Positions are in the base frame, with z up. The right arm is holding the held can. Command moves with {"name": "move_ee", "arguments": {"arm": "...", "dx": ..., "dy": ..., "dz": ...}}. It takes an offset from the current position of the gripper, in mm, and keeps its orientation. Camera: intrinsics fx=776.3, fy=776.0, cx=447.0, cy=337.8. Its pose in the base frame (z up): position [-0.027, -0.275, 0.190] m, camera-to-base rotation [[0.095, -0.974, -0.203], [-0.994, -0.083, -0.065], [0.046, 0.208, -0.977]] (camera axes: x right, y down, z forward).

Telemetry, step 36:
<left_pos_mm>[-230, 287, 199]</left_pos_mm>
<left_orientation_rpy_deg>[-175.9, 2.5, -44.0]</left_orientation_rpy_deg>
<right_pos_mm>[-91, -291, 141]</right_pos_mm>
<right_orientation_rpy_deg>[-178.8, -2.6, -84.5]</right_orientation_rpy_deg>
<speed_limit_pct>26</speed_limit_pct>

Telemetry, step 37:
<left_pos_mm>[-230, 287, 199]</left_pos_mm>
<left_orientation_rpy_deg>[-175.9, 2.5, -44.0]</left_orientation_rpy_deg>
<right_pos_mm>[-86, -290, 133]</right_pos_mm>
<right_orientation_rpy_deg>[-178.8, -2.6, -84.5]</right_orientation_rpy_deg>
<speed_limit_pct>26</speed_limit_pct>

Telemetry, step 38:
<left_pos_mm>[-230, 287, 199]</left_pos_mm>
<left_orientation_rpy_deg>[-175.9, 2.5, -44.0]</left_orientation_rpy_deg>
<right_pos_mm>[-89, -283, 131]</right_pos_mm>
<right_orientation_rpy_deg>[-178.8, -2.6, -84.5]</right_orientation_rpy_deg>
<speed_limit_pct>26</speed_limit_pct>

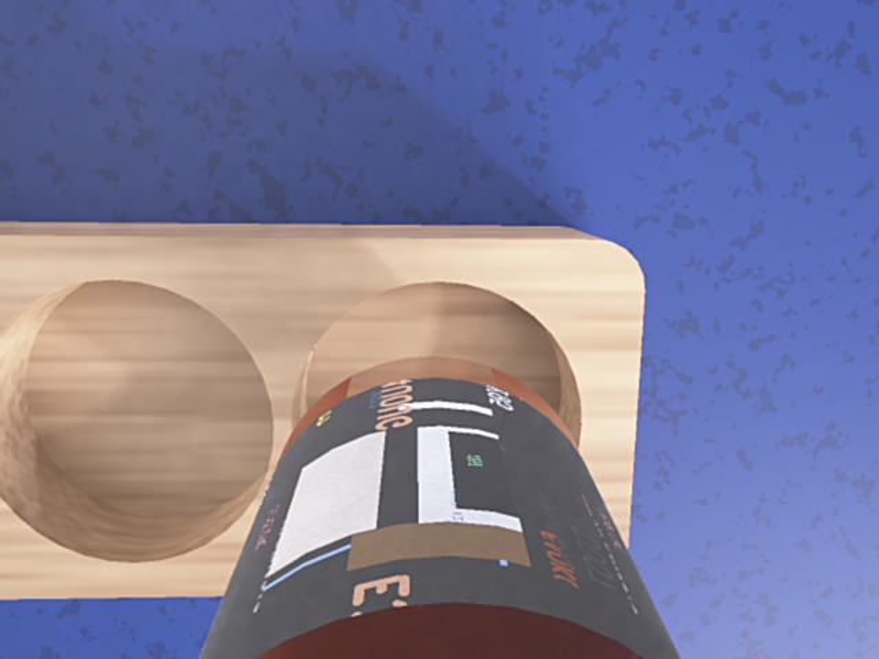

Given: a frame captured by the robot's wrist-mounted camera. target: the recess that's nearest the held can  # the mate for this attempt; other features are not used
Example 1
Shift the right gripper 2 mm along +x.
{"name": "move_ee", "arguments": {"arm": "right", "dx": 2, "dy": 0, "dz": 0}}
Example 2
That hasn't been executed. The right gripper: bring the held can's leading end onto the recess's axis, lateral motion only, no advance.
{"name": "move_ee", "arguments": {"arm": "right", "dx": 8, "dy": -1, "dz": 0}}
